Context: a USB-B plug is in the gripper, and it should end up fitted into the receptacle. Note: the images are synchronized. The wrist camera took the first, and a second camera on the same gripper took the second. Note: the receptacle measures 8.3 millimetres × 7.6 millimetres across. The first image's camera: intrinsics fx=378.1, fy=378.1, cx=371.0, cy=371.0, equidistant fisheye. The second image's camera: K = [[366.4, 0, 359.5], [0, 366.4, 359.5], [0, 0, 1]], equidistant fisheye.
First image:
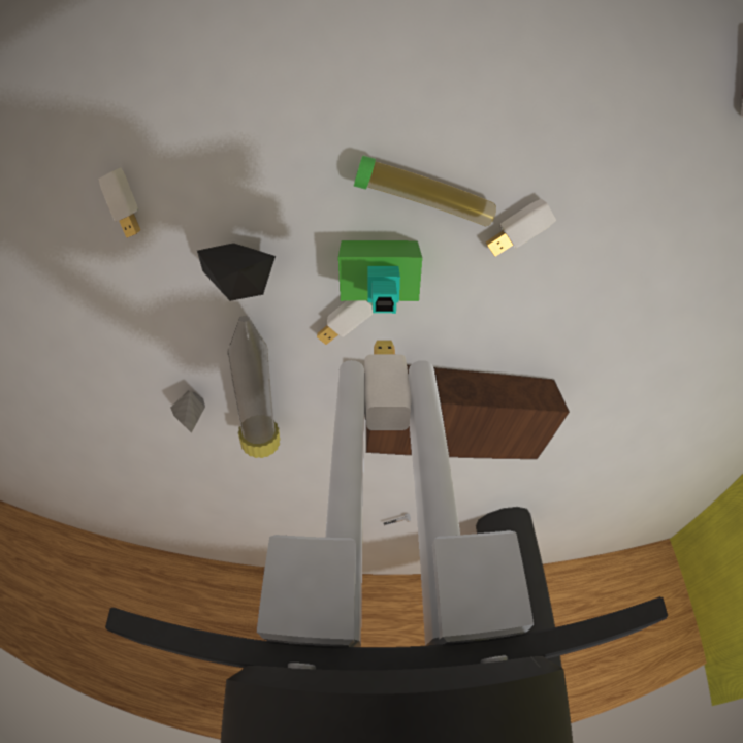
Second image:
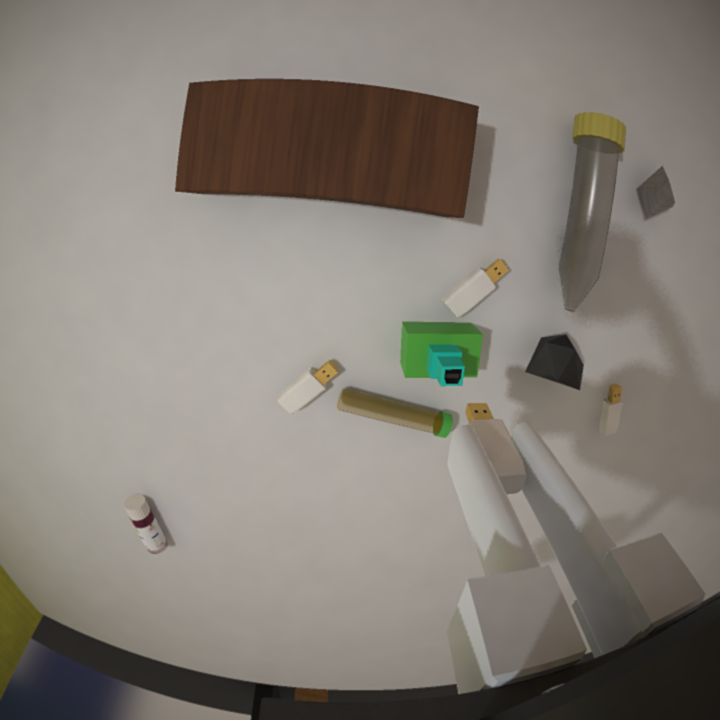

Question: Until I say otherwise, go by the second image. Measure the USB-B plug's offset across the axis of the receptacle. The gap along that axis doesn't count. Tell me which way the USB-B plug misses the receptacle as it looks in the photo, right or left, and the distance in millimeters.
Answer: Right, 1.1 millimeters
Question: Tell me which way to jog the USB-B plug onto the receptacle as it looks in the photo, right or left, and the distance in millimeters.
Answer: Left, 1.1 millimeters
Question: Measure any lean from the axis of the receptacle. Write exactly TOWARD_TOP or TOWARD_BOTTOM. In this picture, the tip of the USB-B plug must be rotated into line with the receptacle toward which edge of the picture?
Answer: TOWARD_BOTTOM
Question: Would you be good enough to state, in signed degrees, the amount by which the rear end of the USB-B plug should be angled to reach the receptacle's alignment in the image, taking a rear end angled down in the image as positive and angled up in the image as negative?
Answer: -7.0°
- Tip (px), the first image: [384, 348]
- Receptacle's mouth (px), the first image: [384, 304]
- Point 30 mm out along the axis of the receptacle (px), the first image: [386, 345]
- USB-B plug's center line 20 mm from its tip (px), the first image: [385, 379]
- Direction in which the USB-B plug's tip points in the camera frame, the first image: [0.00, -0.57, 0.82]
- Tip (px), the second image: [474, 410]
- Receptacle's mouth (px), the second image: [452, 376]
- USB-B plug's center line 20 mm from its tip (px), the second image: [489, 444]
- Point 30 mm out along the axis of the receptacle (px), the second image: [471, 408]
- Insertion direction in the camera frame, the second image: [-0.02, -0.38, 0.93]
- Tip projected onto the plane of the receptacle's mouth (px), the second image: [455, 376]
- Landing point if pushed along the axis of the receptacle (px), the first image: [382, 304]
